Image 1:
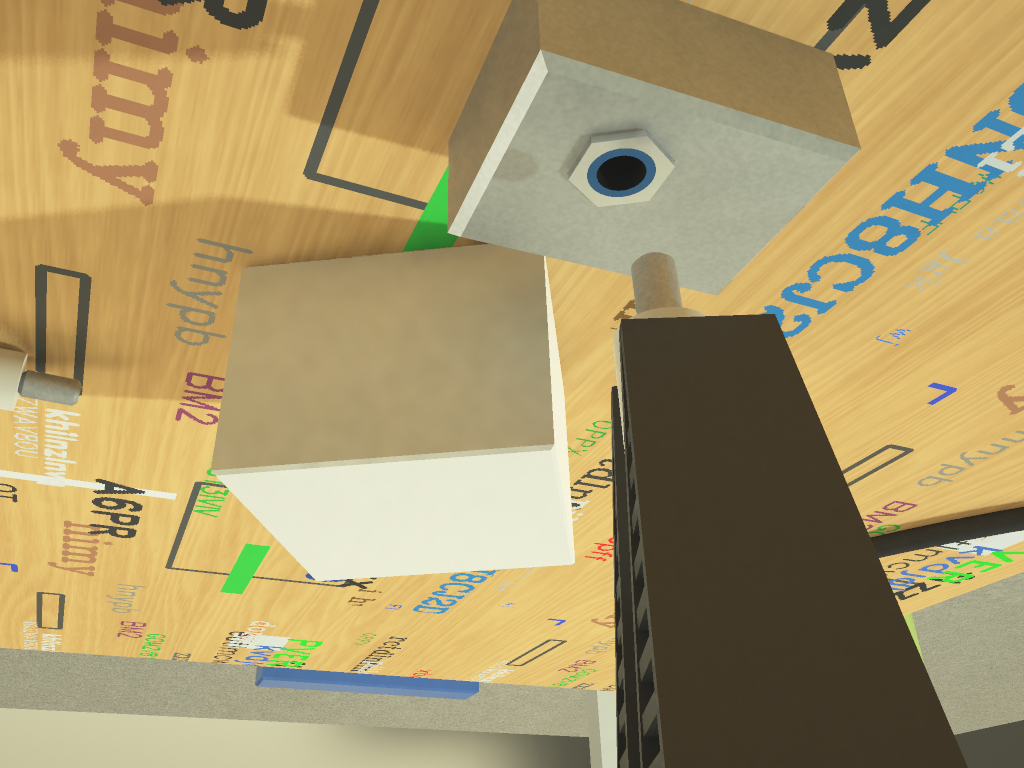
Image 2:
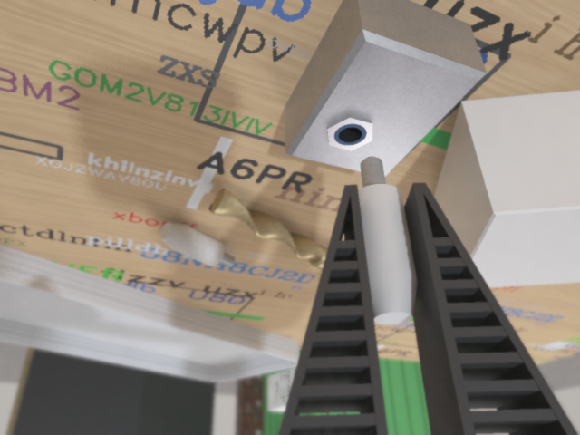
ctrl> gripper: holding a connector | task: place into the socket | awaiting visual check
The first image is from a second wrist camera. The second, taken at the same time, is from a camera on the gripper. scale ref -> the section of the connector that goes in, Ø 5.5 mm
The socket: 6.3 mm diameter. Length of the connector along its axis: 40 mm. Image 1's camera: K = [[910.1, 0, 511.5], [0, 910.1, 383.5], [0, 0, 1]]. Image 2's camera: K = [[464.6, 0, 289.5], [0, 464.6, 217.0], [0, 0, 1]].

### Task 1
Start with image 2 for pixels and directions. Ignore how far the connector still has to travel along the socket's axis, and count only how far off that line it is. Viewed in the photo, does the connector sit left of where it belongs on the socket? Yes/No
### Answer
No

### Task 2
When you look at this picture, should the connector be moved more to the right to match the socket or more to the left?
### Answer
left

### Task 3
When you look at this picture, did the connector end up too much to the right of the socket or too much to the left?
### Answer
right

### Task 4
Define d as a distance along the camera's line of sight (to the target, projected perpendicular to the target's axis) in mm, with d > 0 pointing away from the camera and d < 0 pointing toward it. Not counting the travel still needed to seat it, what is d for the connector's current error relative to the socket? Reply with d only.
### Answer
-2.4
